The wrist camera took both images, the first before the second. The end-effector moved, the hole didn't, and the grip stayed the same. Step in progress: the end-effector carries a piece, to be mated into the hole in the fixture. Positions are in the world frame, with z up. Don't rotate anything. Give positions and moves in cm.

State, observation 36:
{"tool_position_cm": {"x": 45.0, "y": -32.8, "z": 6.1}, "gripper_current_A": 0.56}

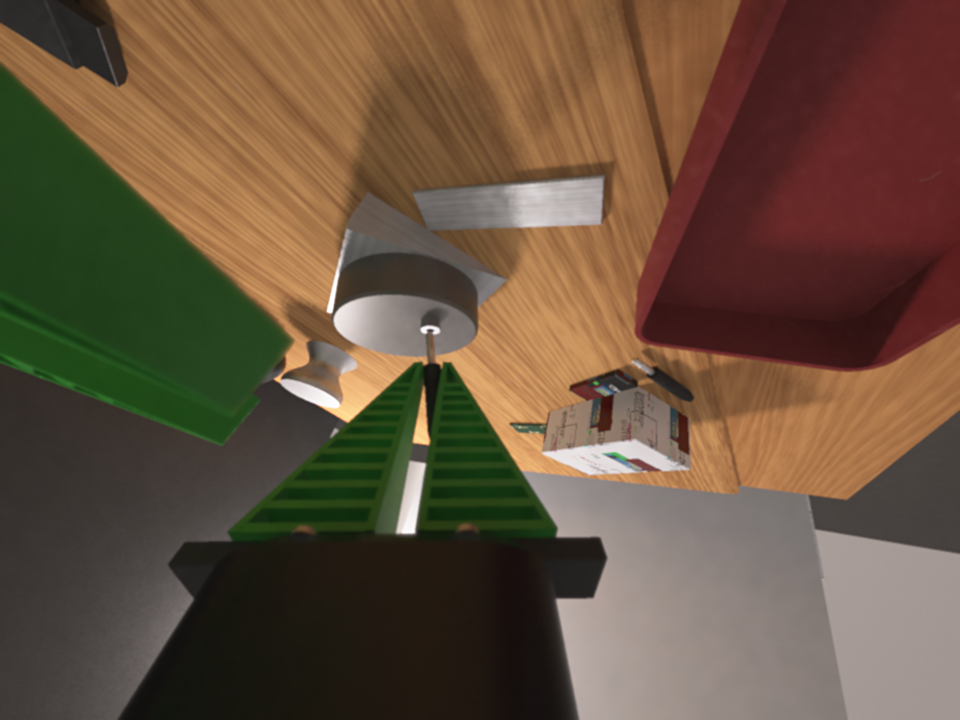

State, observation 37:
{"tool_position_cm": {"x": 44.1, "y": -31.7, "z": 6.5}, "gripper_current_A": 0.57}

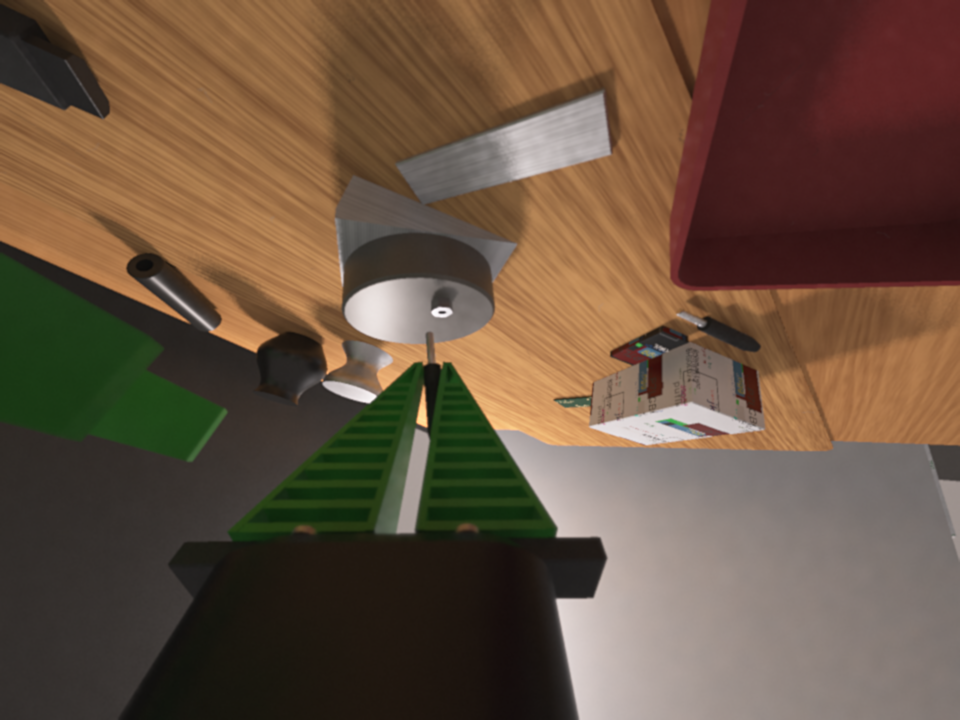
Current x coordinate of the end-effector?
44.1
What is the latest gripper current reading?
0.57 A
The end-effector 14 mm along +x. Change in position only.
{"x": 1.4, "y": 0.0, "z": 0.0}
